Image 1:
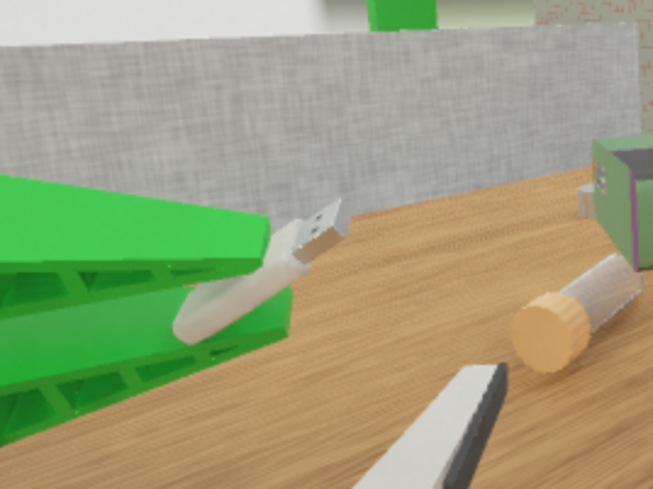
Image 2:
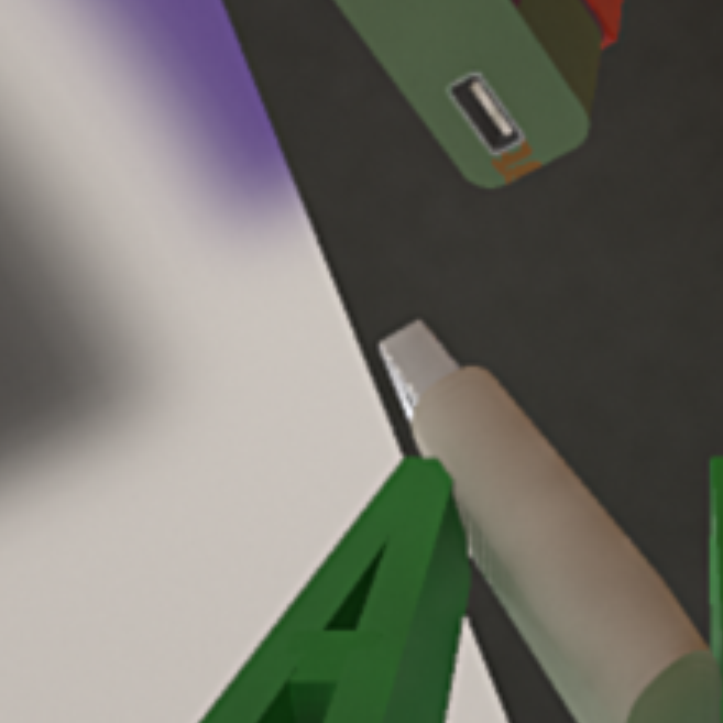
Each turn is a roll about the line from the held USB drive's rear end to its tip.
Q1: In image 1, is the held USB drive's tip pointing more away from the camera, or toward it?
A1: Toward
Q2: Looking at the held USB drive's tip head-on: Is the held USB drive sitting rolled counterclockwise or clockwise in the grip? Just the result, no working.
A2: Clockwise
